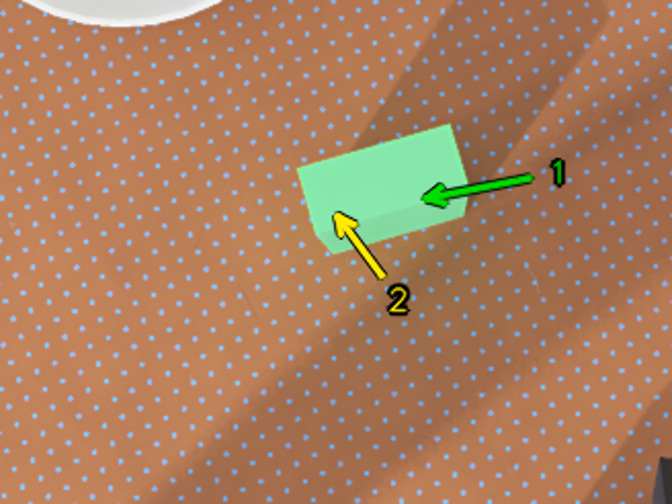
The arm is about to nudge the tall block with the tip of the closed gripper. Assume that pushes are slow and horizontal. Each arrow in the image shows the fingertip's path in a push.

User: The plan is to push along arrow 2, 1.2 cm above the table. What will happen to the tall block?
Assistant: It slides, and turns clockwise by about 40° (seen from above).

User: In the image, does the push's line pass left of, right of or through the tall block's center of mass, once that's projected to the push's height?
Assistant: Left of it

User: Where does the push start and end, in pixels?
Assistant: From [382, 276] to [337, 216]
